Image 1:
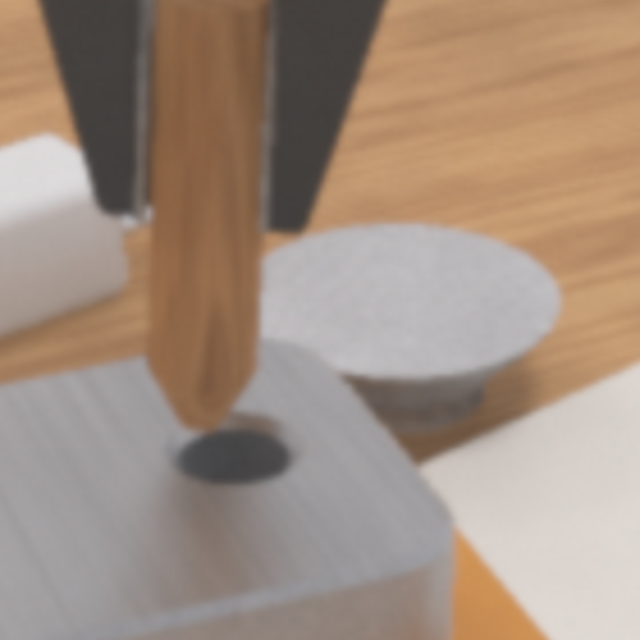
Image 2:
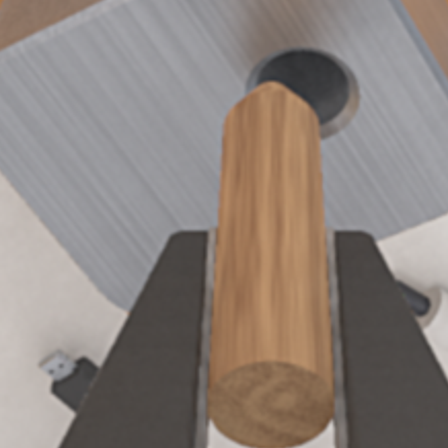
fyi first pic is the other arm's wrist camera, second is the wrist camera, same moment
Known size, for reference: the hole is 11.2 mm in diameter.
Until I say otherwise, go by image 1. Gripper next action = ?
Tilt the held object's rear end 3.1° left, pivoting on its tip. Move the held object 3.3 mm right and 1.7 mm towards the camera. Then slide it straight in.
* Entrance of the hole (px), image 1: (234, 447)
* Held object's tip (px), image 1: (200, 420)
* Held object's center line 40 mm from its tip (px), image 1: (214, 40)
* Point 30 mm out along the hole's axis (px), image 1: (229, 169)
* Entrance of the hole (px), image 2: (302, 95)
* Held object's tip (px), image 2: (271, 97)
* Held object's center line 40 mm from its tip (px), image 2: (271, 361)
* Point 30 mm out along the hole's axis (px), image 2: (291, 273)
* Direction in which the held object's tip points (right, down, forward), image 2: [0.00, -0.49, 0.87]
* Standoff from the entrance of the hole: 2.2 mm
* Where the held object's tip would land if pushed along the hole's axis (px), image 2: (272, 87)
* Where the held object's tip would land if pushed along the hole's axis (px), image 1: (200, 439)

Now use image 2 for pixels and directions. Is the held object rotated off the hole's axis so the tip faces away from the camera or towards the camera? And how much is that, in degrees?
Towards, 0.1°
